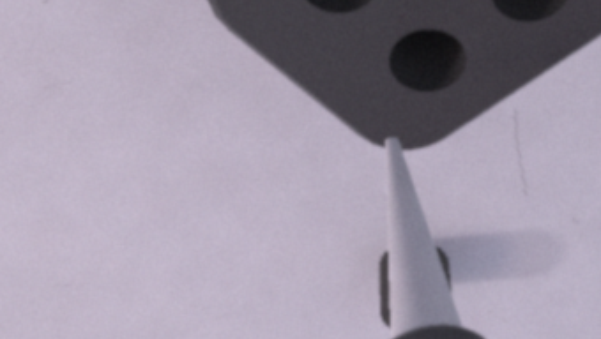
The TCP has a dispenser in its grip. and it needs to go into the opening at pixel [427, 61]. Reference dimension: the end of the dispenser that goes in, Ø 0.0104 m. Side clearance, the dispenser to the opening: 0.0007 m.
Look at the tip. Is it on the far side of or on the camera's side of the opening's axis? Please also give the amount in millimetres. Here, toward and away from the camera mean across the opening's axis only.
far side, 4.4 mm
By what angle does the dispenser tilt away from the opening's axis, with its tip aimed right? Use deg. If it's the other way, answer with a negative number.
-5.9
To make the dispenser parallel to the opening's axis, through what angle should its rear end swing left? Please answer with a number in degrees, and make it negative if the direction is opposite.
5.9
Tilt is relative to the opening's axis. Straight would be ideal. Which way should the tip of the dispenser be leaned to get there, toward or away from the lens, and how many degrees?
Away from the lens, 6.8°
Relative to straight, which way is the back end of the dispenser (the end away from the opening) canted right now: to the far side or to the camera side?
Far side
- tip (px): (391, 142)
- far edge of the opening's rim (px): (428, 91)
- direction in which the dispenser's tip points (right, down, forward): [-0.17, -0.87, 0.46]
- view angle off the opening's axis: 39.0°
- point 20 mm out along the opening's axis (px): (434, 153)
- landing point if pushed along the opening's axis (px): (389, 86)
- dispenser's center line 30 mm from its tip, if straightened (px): (398, 298)
